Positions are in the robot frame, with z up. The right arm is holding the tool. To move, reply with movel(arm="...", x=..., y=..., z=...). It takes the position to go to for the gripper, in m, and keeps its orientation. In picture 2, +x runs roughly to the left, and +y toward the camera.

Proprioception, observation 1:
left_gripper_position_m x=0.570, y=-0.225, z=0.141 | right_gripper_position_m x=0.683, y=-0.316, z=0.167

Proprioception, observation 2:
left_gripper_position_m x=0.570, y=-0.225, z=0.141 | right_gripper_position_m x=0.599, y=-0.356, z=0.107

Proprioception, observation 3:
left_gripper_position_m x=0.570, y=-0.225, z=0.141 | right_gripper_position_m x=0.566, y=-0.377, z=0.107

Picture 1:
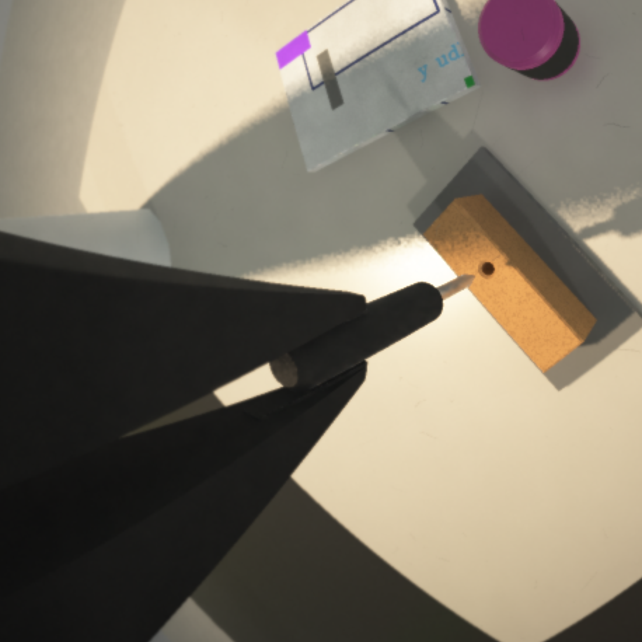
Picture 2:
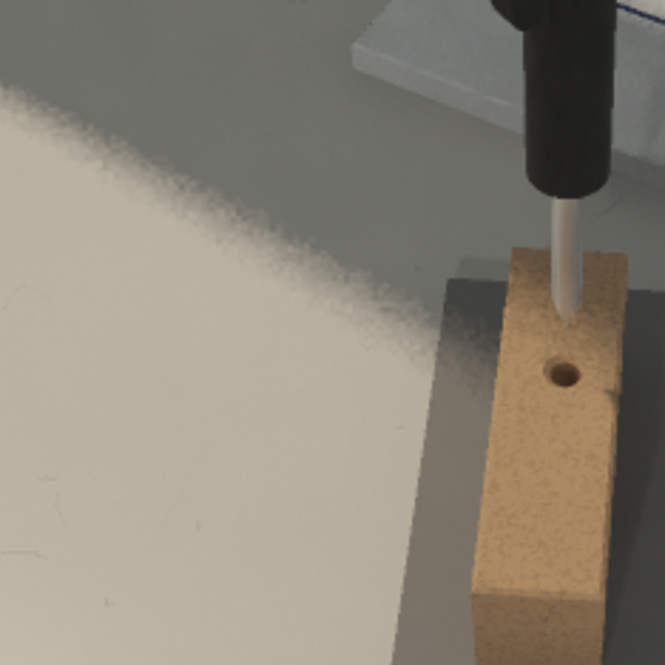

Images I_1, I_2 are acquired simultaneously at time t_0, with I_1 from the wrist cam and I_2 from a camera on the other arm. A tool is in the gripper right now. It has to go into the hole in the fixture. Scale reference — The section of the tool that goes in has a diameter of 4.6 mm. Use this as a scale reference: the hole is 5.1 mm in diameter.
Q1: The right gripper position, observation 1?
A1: x=0.683, y=-0.316, z=0.167
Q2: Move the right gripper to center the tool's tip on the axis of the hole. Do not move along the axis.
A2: movel(arm="right", x=0.566, y=-0.377, z=0.107)
